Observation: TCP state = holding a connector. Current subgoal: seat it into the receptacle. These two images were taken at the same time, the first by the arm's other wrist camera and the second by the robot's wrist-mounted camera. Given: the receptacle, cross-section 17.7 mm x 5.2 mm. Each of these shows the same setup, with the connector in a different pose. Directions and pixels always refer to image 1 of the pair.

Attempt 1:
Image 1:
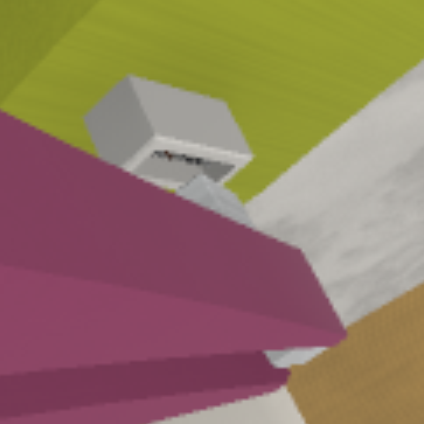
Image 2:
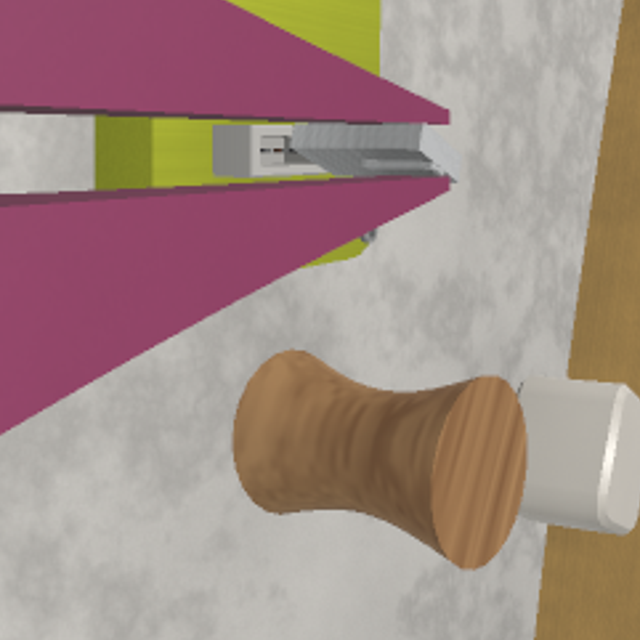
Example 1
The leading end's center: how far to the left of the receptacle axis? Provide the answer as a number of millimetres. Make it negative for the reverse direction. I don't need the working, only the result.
-1
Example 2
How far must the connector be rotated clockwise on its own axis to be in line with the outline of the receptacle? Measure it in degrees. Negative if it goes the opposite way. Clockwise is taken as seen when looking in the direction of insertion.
-19.0
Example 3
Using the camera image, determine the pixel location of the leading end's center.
x=205, y=192
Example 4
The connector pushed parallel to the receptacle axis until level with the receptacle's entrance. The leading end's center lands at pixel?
x=195, y=171

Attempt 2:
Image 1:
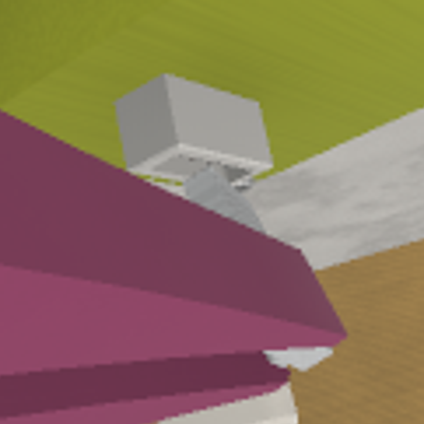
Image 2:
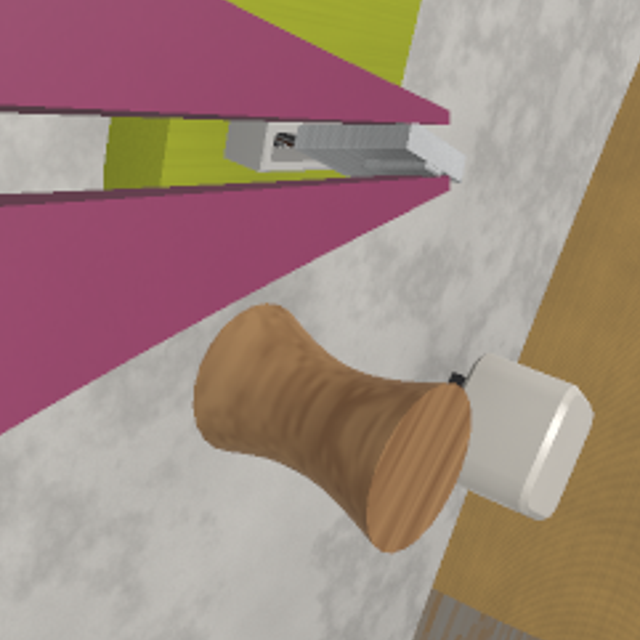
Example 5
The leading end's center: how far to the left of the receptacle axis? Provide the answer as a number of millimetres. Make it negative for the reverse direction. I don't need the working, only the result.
-1
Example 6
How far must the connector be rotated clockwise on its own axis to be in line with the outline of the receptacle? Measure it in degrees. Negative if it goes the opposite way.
-19.3
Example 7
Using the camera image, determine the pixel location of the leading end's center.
x=216, y=192
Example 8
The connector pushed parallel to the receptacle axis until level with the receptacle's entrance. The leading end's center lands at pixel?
x=212, y=172
